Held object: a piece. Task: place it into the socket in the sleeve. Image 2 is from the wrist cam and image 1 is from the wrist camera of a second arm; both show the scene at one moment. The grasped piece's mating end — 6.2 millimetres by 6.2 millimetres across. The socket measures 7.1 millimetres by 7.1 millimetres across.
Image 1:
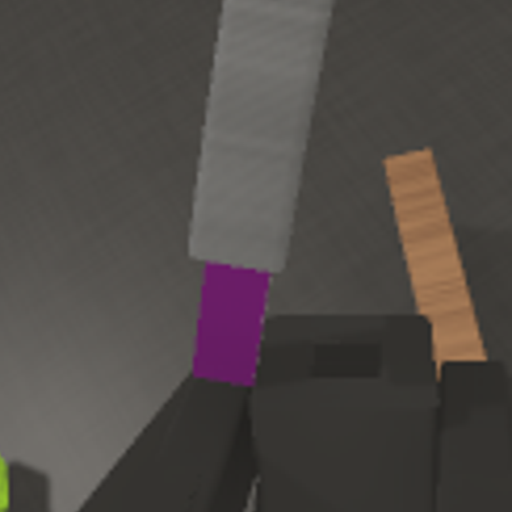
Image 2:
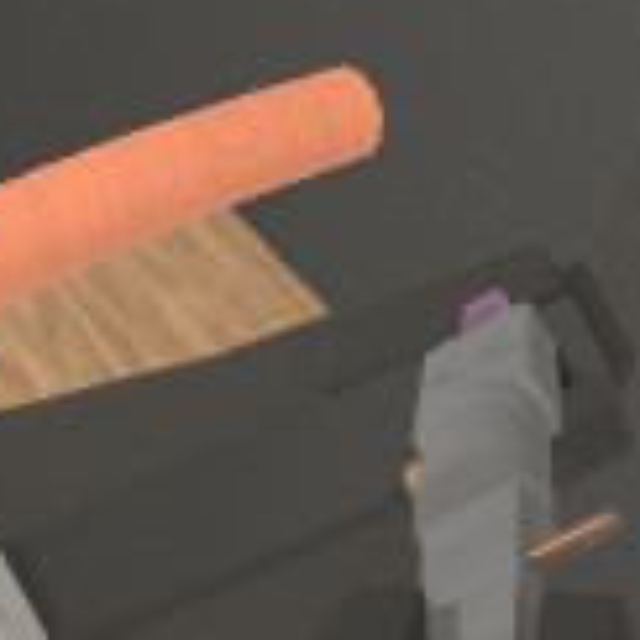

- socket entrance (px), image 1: (345, 358)
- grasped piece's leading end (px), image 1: (225, 365)
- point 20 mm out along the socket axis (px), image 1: (340, 179)
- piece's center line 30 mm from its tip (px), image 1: (268, 84)
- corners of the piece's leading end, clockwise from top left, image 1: (200, 345), (258, 355), (252, 387), (191, 376)
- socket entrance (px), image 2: (544, 373)
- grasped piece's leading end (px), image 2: (492, 313)
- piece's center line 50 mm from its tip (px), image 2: (485, 463)
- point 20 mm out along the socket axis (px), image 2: (533, 407)
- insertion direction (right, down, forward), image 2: [0.04, -0.27, 0.96]
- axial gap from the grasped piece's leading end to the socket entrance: 0.8 mm
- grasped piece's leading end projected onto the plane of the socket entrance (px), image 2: (492, 312)
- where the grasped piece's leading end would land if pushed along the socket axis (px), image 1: (226, 372)
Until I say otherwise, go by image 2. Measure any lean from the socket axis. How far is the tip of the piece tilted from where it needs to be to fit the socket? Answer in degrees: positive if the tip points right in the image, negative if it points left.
-6°
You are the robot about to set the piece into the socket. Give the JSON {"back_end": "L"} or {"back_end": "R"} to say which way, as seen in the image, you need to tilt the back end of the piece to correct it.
{"back_end": "L"}
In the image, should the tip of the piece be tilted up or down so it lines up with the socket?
down
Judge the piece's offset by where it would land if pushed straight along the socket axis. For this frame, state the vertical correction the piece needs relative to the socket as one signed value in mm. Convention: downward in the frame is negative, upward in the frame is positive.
-9.6 mm
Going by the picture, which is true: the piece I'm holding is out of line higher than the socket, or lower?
higher
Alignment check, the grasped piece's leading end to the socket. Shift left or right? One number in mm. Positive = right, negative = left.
7.9
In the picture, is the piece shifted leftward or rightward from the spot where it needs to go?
It's shifted leftward.
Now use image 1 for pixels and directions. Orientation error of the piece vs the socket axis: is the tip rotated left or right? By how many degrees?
left, 11 degrees
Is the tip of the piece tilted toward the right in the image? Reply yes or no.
no
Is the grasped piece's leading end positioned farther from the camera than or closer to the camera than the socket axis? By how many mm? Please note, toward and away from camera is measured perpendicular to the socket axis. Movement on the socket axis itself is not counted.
closer, 1.2 mm
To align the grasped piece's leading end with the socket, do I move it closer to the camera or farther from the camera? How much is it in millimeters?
farther, 1.2 mm
